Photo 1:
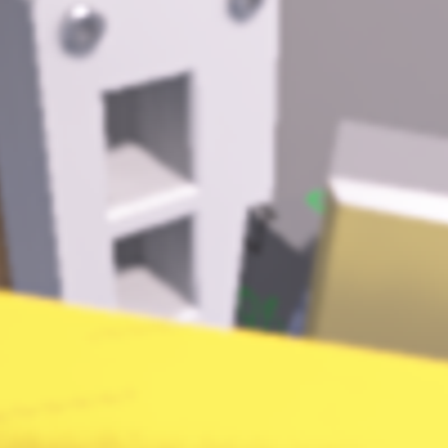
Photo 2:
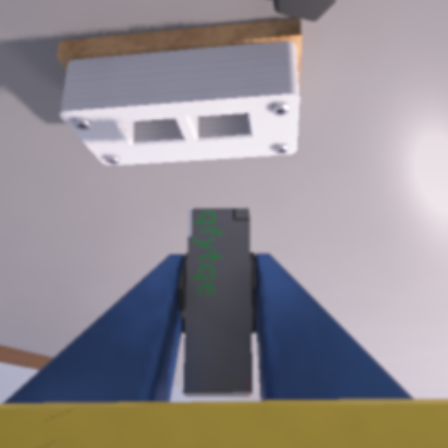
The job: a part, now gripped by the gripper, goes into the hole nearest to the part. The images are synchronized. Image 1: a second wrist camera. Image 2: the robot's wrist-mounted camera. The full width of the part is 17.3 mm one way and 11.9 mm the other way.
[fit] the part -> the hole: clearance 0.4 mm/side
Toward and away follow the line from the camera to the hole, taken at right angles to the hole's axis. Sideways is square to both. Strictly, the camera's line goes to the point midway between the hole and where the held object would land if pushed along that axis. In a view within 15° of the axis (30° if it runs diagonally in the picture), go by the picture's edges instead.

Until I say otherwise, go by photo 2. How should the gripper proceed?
Twist the part 6° anticlockwise, as seen from its tail end. Then slide it straight in.
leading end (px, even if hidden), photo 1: (277, 255)
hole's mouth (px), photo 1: (152, 144)
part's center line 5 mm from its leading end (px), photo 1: (301, 277)
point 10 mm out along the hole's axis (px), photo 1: (191, 179)
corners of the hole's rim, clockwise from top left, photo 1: (103, 95), (193, 74), (194, 188), (112, 214)
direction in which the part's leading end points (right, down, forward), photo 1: [-0.66, -0.48, 0.57]
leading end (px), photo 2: (220, 213)
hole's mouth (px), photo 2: (221, 127)
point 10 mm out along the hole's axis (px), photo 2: (221, 155)
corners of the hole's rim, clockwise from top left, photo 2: (188, 118), (247, 114), (250, 136), (197, 140)
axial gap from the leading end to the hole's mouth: 29.5 mm
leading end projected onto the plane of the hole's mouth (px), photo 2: (220, 127)
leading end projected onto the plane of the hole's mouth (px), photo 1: (151, 145)
